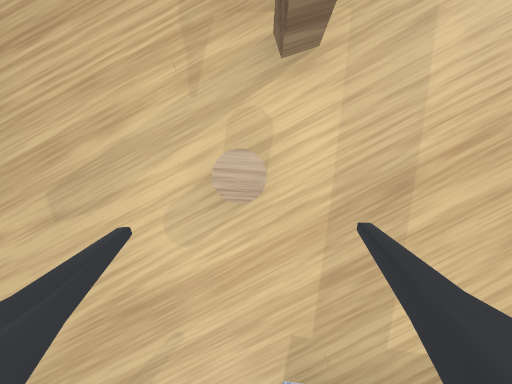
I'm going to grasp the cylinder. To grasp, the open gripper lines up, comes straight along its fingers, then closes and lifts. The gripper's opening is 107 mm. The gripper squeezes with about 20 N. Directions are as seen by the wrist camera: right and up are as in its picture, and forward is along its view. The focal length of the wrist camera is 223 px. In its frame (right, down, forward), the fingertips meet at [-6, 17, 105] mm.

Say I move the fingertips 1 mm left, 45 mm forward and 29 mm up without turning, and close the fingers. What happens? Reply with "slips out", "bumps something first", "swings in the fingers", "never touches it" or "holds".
holds

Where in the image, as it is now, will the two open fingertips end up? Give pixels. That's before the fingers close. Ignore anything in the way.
[166, 177] and [324, 173]

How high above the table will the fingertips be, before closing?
24 mm
